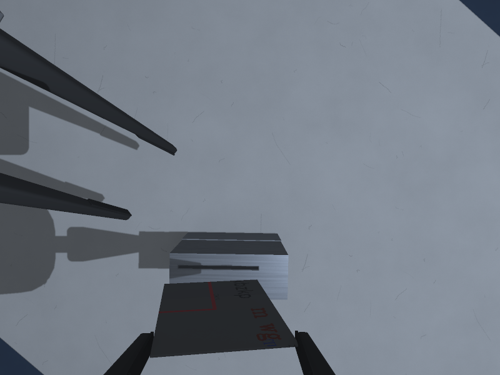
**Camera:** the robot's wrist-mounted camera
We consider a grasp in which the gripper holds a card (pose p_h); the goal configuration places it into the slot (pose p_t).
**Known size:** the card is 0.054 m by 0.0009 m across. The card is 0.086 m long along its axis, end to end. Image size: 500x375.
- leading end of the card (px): (211,282)
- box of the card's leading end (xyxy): [166, 279, 254, 285]
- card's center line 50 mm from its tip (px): (218,314)
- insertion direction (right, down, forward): [0.00, -0.02, 1.00]
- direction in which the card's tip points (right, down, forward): [-0.15, -0.03, 0.99]
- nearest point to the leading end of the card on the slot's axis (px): (213,284)
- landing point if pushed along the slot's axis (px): (216,265)
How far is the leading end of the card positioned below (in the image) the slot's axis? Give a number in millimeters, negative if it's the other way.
-1.2
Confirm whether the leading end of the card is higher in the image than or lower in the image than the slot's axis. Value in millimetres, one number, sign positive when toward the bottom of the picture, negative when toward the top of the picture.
-1.2
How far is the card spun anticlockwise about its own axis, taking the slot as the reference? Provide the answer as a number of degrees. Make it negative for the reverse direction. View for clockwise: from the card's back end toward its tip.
1
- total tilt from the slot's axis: 9°
